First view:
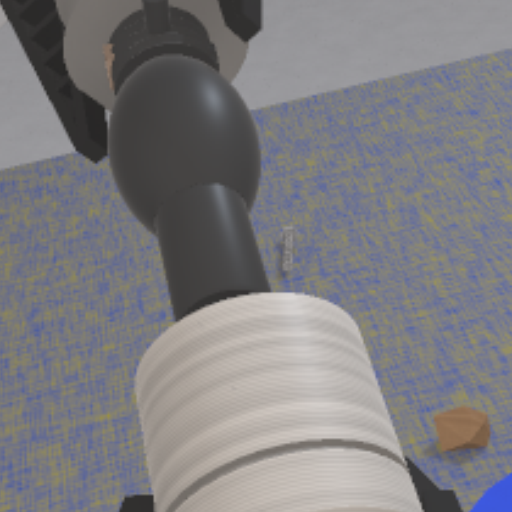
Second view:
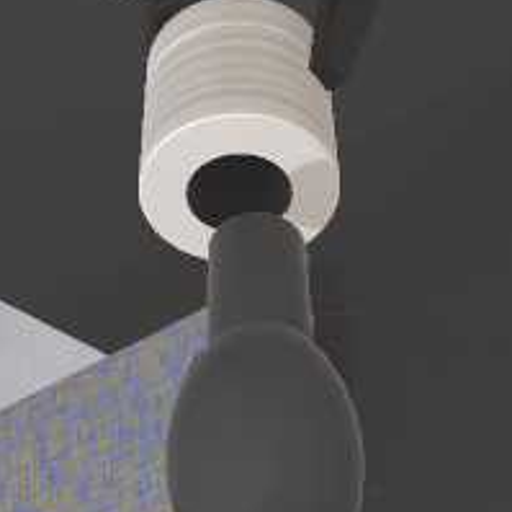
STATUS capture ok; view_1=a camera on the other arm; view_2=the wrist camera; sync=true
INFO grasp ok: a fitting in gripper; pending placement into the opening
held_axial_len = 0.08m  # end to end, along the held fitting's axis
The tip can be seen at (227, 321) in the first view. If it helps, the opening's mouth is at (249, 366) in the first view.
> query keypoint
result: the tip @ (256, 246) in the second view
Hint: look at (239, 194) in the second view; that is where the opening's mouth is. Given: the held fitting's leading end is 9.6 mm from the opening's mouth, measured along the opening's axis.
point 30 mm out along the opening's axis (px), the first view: (208, 204)
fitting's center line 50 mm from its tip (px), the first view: (169, 91)
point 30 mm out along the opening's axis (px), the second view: (242, 354)
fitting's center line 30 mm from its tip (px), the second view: (262, 419)
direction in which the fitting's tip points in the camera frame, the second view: [0.00, -0.74, 0.67]
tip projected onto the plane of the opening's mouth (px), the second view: (255, 199)
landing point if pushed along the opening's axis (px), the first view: (241, 378)
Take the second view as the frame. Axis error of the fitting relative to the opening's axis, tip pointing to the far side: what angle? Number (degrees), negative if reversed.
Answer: 0
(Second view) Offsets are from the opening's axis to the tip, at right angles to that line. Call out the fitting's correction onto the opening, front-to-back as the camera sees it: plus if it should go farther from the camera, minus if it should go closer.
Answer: -1.0 mm
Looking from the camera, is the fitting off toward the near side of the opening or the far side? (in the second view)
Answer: Far side
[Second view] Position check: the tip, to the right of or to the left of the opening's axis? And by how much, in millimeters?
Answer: right, 2.3 mm
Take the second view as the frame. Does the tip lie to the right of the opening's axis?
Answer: yes
